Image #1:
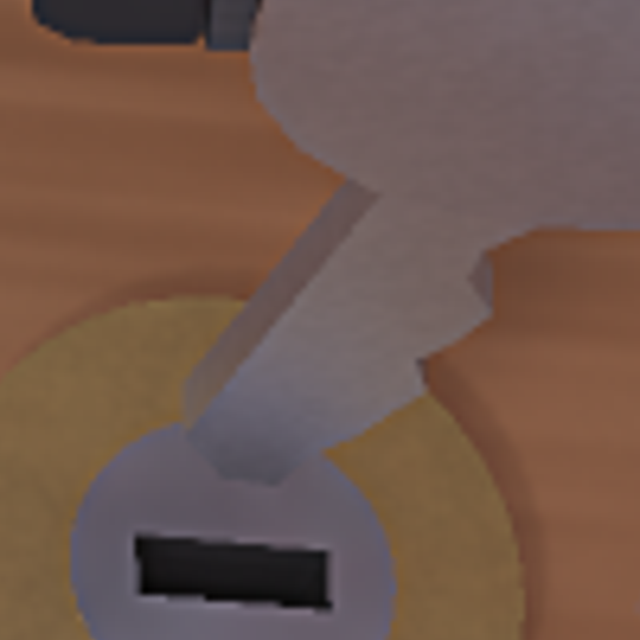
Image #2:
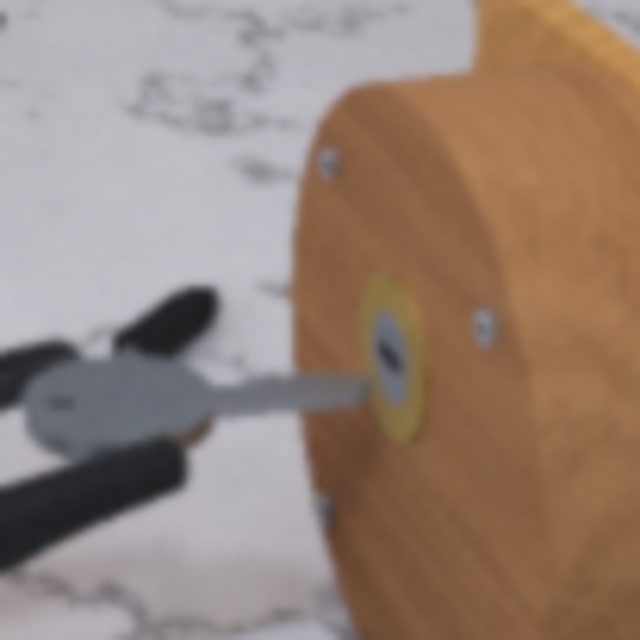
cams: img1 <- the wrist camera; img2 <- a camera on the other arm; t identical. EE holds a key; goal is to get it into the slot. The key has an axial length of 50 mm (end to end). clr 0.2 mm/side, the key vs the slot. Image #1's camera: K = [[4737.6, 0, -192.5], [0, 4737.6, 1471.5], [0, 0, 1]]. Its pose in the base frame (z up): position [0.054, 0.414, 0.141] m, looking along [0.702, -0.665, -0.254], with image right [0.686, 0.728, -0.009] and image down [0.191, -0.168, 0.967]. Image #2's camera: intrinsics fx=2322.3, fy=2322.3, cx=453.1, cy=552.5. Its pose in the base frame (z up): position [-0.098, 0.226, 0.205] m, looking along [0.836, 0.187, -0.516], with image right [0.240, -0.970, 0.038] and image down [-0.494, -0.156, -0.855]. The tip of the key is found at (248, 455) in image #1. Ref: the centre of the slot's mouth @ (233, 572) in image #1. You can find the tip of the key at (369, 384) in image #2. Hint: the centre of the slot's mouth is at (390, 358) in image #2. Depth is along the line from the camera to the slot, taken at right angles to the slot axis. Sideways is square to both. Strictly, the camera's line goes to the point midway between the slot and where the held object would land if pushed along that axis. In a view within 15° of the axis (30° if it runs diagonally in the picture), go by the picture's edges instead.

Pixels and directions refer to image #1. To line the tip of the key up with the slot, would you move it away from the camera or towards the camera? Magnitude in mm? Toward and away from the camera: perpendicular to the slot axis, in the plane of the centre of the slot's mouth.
Towards, 3 mm
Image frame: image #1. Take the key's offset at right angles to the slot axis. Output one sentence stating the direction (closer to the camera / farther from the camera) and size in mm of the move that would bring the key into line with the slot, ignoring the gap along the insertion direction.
Move it 3 mm closer to the camera.
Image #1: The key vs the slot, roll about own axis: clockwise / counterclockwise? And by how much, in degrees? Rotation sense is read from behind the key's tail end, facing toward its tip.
0 deg
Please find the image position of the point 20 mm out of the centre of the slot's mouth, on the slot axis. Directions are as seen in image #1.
(372, 344)
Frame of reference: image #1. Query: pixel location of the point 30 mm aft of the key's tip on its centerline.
(566, 82)
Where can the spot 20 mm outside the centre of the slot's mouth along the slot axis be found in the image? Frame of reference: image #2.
(260, 377)
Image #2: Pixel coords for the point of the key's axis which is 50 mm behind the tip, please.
(24, 417)
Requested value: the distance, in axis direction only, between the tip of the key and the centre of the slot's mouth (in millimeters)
3 mm
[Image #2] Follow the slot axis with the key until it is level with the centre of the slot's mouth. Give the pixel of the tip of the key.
(390, 381)
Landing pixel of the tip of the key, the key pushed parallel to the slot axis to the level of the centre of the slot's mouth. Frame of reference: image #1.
(227, 491)
